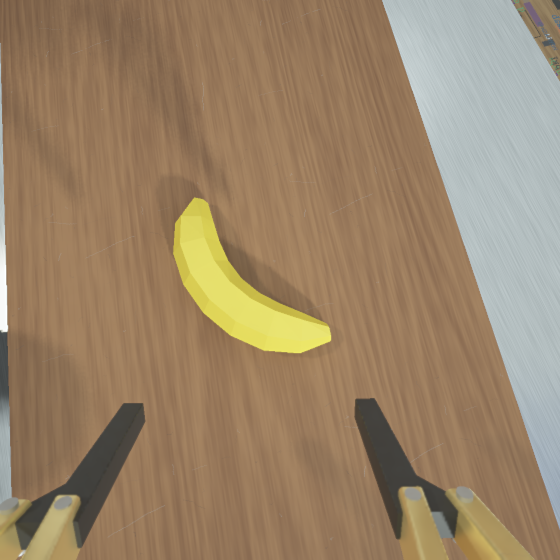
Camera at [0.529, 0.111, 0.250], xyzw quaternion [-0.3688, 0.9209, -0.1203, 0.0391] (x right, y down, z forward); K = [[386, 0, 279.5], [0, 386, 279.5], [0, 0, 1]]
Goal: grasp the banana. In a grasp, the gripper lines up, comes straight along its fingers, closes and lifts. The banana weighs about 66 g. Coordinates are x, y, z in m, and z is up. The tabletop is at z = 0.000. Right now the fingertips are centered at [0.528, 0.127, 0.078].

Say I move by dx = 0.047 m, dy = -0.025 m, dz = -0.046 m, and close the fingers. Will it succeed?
No
